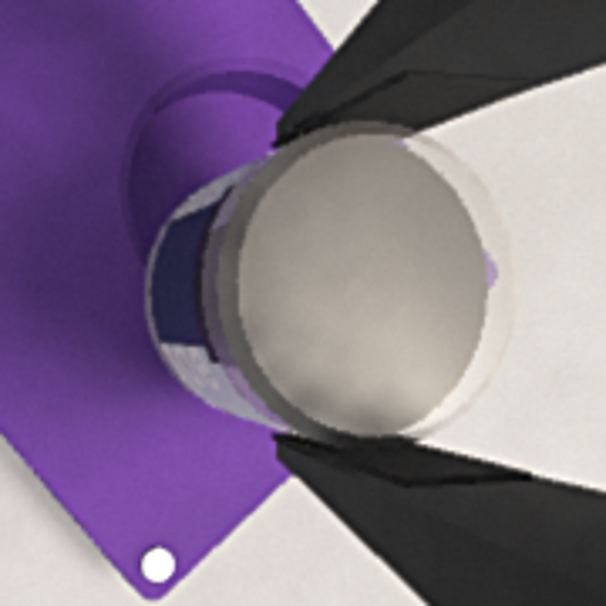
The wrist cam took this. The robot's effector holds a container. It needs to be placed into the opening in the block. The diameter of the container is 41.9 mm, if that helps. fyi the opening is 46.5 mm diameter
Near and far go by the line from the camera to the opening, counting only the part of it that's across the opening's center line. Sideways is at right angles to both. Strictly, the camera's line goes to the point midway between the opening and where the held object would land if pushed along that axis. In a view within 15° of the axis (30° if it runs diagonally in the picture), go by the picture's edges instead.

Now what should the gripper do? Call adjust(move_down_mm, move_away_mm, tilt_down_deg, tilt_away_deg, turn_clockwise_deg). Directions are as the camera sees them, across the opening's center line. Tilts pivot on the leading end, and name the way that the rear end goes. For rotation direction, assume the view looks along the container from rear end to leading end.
adjust(-17.1, 9.9, -3, 2, 0)
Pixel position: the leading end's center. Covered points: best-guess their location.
(260, 295)
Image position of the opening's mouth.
(255, 191)
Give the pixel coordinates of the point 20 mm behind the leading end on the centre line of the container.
(305, 291)
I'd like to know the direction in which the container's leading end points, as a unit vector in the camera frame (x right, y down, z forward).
[-0.26, 0.00, 0.97]
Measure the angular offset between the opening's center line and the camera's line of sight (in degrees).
23
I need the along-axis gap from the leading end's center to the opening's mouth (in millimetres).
7
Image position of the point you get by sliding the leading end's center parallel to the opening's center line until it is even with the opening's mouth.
(246, 298)
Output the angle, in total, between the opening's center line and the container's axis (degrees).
4
